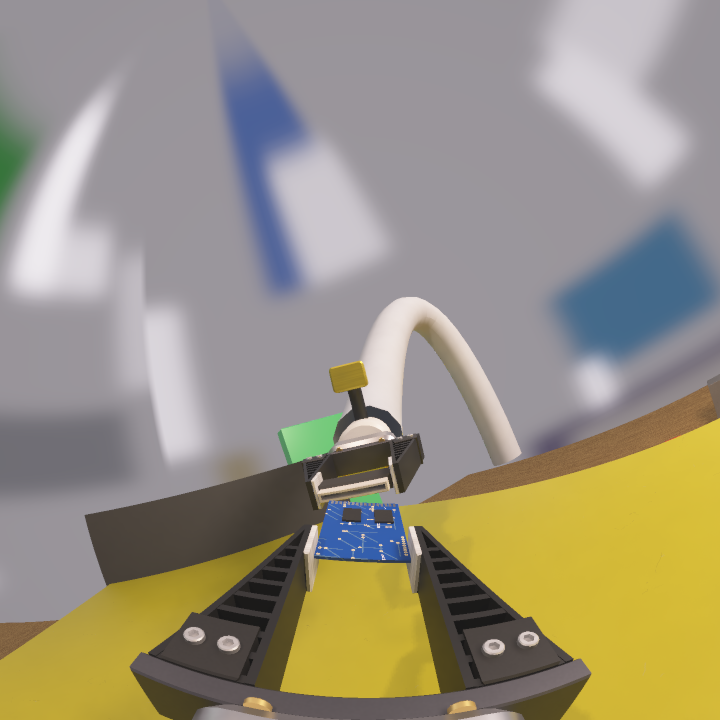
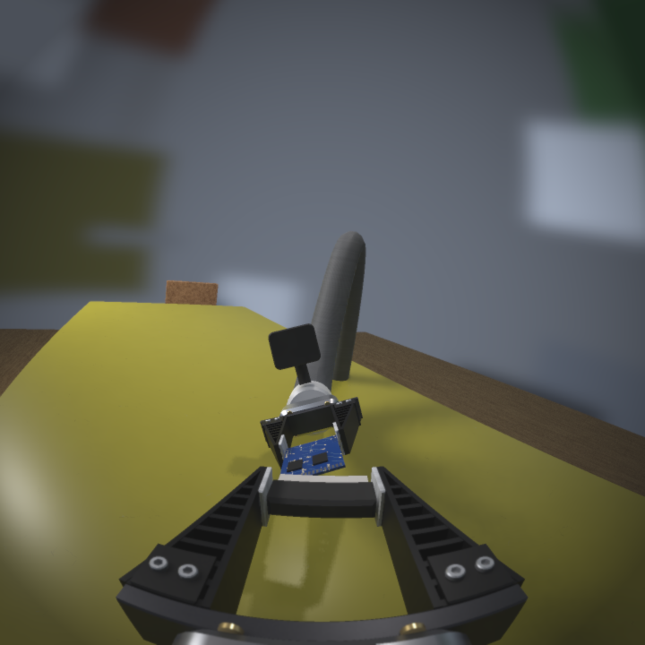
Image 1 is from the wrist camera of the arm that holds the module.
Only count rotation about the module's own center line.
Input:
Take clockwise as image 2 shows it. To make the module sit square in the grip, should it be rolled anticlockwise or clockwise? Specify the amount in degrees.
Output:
clockwise, 3 degrees
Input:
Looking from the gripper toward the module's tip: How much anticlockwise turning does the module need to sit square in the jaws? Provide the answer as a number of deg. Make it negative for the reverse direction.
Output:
3
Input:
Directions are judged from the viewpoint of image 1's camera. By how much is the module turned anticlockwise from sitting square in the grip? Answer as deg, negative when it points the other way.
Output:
-3
